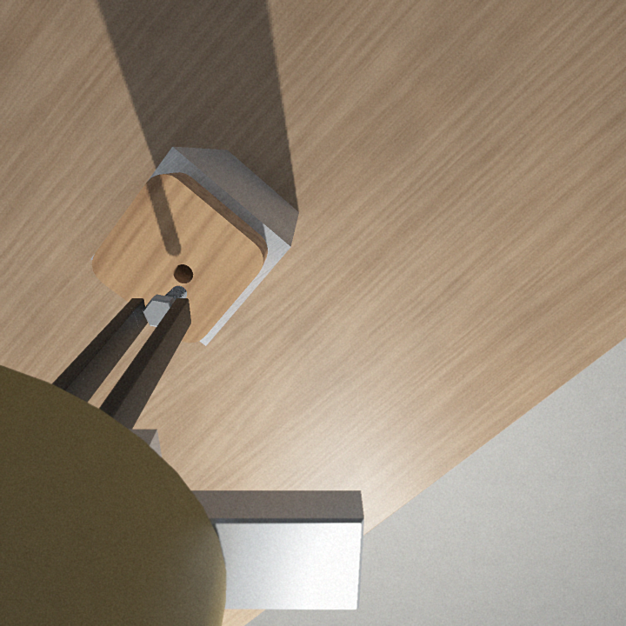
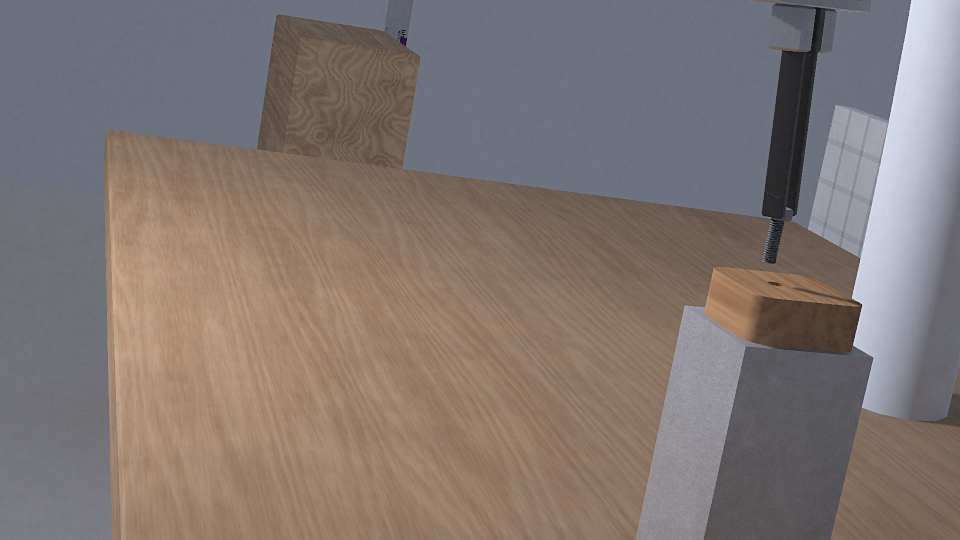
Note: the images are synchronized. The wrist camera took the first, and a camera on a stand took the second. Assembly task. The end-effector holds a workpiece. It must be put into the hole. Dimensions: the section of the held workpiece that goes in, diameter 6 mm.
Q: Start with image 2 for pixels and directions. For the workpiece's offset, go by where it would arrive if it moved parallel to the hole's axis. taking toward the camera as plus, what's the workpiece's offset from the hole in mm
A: -1.4 mm
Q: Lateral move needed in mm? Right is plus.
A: 4.9 mm
